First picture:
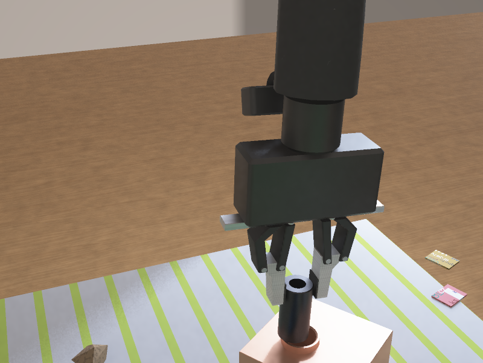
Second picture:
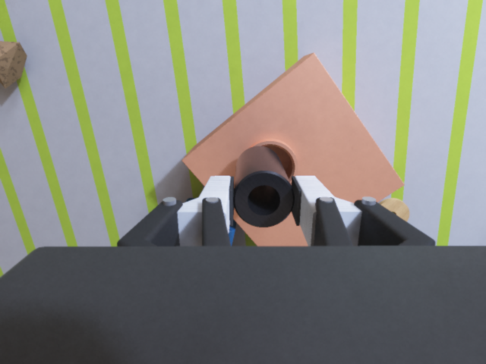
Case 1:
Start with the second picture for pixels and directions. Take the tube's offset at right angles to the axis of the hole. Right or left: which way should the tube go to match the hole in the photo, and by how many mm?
Right, 7 mm

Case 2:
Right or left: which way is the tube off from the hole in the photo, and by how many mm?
Left, 7 mm

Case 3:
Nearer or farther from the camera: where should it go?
farther

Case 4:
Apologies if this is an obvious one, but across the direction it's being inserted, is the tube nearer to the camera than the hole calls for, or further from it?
nearer

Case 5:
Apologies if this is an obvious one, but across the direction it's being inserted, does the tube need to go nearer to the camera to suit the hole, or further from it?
further

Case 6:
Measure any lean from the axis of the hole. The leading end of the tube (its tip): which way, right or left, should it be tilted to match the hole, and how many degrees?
Right, 3°
